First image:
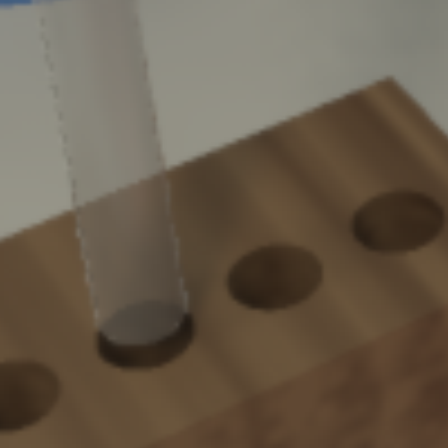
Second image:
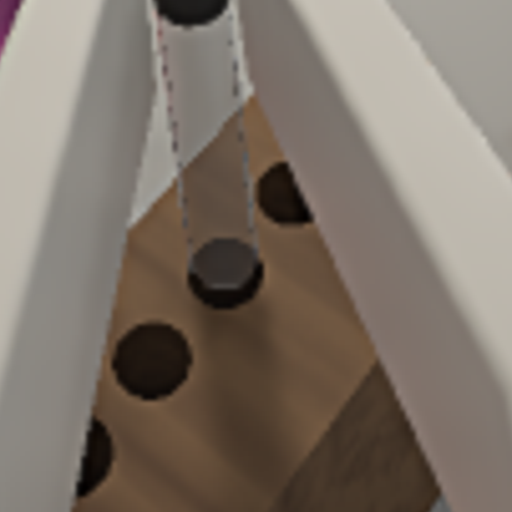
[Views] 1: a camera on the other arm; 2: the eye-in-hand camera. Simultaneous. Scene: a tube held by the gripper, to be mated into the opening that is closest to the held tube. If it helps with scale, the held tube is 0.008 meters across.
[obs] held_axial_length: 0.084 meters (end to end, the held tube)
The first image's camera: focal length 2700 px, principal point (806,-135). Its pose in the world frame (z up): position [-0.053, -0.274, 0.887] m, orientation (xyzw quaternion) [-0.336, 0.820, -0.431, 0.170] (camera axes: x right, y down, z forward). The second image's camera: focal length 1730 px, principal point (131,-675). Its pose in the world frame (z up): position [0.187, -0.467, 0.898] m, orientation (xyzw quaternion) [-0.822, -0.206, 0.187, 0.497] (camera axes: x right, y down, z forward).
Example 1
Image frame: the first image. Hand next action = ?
It's lined up and straight, so push it straight in.
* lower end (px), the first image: (142,317)
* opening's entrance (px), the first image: (145,334)
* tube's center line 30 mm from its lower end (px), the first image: (95,56)
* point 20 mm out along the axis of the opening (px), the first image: (115,167)
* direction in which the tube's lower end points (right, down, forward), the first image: [-0.01, 0.82, 0.57]
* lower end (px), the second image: (223,260)
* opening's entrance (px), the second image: (225,272)
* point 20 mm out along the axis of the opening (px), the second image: (210,154)
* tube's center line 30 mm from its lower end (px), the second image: (201,76)
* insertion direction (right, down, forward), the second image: [0.10, 0.89, 0.44]
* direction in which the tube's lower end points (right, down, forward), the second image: [0.10, 0.89, 0.44]
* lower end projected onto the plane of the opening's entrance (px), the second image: (225,272)
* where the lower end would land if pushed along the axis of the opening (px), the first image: (145,334)
